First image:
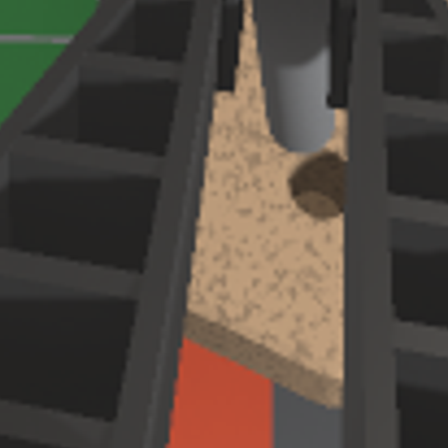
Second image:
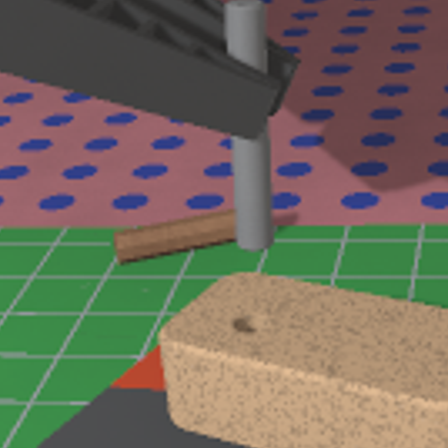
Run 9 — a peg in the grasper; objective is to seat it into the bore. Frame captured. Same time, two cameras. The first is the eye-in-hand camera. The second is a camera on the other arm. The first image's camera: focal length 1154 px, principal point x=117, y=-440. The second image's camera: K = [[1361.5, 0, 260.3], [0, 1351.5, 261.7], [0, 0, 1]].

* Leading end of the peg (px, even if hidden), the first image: x=300, y=120
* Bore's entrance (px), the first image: x=321, y=182
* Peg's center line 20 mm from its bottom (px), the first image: x=295, y=52
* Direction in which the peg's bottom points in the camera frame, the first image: [0.14, 0.71, 0.69]
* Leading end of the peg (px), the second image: x=255, y=245
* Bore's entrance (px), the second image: x=251, y=323
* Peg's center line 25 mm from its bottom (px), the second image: x=250, y=138
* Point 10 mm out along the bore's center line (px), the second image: x=247, y=284
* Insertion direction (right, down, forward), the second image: [0.09, 0.89, 0.45]
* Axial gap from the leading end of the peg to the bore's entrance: 18.3 mm
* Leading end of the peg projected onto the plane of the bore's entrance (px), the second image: x=263, y=316
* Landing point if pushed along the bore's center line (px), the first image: x=295, y=165
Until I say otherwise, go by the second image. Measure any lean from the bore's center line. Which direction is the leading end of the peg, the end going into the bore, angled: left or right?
left
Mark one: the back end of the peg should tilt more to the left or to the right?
left
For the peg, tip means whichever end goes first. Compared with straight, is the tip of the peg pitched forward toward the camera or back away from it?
The tip is pitched forward toward the camera.
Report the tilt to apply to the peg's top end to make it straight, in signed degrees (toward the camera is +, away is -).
+3.1°
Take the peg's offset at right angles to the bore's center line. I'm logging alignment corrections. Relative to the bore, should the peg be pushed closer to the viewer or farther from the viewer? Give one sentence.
It should be pushed closer to the viewer.
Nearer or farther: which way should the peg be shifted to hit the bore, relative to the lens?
Nearer
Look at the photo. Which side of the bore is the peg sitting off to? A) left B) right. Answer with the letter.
B
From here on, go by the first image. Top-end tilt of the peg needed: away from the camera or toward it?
The top end needs tilting 1.7° toward the camera.
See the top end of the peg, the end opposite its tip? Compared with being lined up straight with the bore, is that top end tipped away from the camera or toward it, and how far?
Away from the camera, 1.7 degrees.
